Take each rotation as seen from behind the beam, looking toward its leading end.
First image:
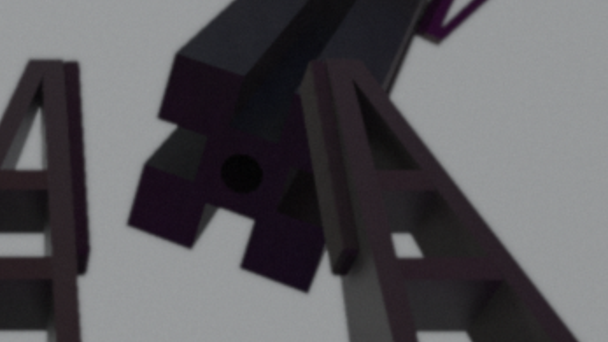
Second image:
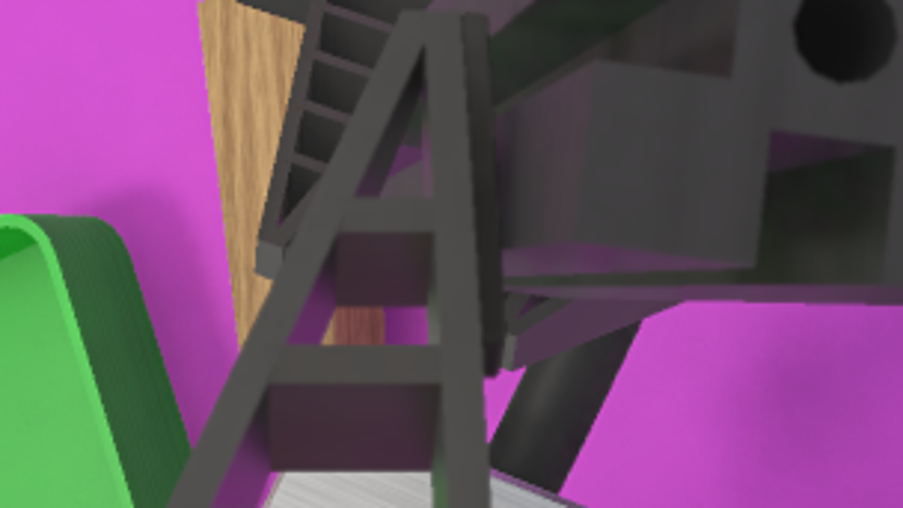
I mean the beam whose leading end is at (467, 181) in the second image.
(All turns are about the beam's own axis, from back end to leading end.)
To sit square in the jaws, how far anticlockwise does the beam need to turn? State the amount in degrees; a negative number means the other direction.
8

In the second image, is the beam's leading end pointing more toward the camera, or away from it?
away

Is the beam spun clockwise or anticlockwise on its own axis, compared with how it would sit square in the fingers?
clockwise
